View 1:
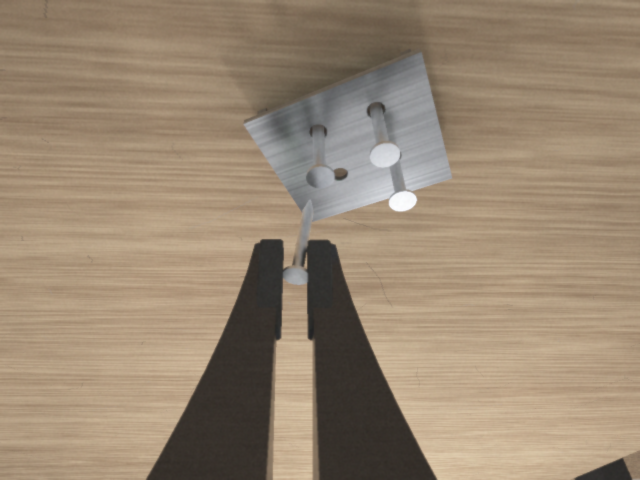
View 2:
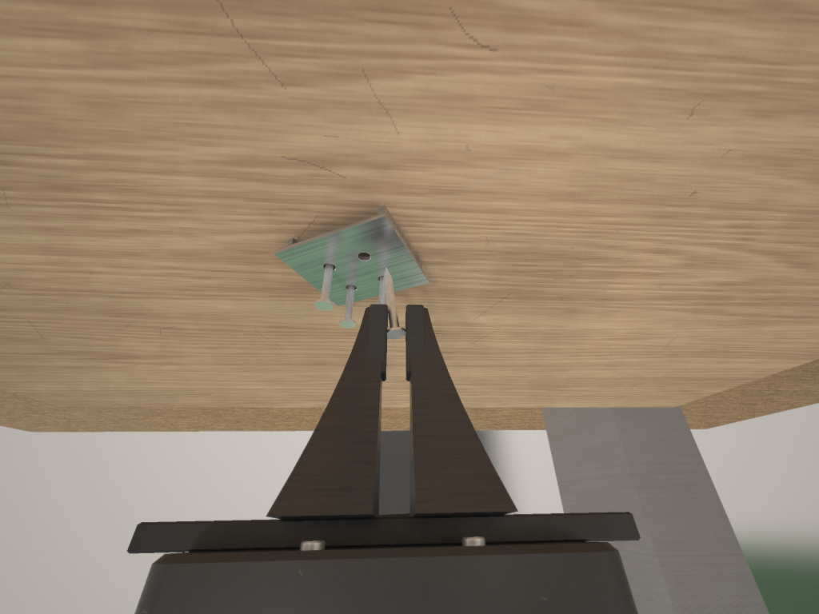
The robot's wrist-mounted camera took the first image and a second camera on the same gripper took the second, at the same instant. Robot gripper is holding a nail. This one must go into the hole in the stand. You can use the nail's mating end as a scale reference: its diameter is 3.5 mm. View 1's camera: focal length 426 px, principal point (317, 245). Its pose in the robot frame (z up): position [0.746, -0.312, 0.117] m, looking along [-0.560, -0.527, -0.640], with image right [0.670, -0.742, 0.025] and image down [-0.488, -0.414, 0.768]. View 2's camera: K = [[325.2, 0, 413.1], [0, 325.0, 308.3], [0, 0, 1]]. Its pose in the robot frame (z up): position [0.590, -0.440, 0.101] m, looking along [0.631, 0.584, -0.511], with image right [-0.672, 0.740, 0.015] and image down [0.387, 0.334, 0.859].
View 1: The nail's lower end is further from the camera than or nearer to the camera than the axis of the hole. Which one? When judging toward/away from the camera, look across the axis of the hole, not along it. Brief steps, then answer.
View 1: tip at (310, 199), hole at (339, 174)
View 2: tip at (386, 267), hole at (364, 256)
Let g be the gap along the axis, d the offset away from view 1's camera, and s the offset to the right in view 1
s ≈ -10.0 mm
In view 1 it looks 7.0 mm out along the axis: 0.66 g + 0.75 d + 0.04 s = 7.0
In view 2 it looks 3.5 mm out along the axis: 0.77 g - 0.62 d + 0.15 s = 3.5
Solving: g = 8.5 mm, d = 2.4 mm
Final answer: further

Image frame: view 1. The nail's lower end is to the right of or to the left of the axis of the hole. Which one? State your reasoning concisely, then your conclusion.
Tip at (310, 199), hole at (339, 174)
Gap along the axis ≈ 8.4 mm
Pushed straight in, it lands at (309, 182)
Its miss has a component of 30.4 px to the left
Scale that way ≈ 3.03 px/mm
Offset = 30.4 / 3.03 = 10.0 mm
Final answer: left

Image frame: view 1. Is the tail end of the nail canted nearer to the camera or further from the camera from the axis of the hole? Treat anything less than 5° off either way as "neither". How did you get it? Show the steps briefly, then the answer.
If it were straight, the nail would be seen about 44° from end-on
It's seen about 44° from end-on
Its tail end leans 44 - 44 = 0°
Final answer: neither

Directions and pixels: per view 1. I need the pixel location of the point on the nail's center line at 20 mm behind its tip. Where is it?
(301, 247)

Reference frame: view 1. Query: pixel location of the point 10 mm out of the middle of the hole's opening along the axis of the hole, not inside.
(341, 195)

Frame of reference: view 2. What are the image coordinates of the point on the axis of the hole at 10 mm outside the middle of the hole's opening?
(362, 275)

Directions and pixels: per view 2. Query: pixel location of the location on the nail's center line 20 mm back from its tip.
(392, 309)

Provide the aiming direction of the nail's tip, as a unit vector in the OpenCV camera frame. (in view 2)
[-0.16, -0.85, 0.50]

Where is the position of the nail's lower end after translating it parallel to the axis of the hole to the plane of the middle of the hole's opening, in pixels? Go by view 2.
(386, 251)

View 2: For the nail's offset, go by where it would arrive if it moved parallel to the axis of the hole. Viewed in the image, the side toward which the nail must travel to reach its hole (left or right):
Left

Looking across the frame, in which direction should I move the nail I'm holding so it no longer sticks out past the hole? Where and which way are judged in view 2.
To the left.
